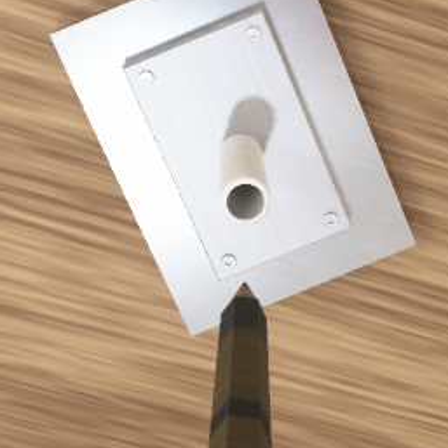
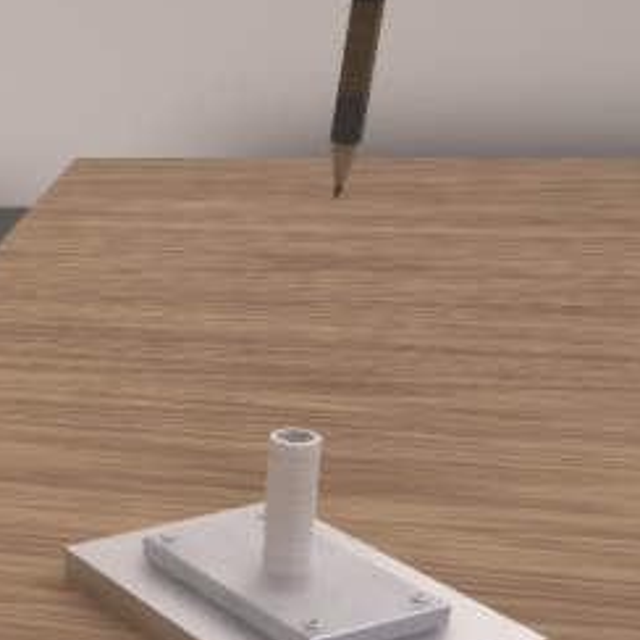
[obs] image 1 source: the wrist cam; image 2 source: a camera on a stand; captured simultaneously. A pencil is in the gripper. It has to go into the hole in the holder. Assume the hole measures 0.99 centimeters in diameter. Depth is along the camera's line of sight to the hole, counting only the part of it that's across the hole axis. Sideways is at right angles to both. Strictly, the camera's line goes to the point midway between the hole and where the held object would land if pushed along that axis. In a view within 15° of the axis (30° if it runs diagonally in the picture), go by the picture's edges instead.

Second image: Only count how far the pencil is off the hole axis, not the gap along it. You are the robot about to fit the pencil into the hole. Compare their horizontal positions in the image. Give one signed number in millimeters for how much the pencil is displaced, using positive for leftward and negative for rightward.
-5.8 mm
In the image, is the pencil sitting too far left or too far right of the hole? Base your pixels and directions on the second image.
Right
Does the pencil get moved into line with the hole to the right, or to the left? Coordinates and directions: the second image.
left
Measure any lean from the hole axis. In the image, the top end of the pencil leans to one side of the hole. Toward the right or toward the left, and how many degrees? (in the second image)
Toward the right, 4°
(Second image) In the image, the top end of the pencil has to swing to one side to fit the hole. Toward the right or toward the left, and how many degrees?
Toward the left, 4°
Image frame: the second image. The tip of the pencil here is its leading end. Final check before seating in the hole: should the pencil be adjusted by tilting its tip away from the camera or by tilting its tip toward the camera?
It should be adjusted by tilting its tip 5° toward the camera.
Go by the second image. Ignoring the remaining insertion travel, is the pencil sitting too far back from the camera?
No.
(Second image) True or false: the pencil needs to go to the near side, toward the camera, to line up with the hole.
False
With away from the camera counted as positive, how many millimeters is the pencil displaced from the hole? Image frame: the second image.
-8.9 mm
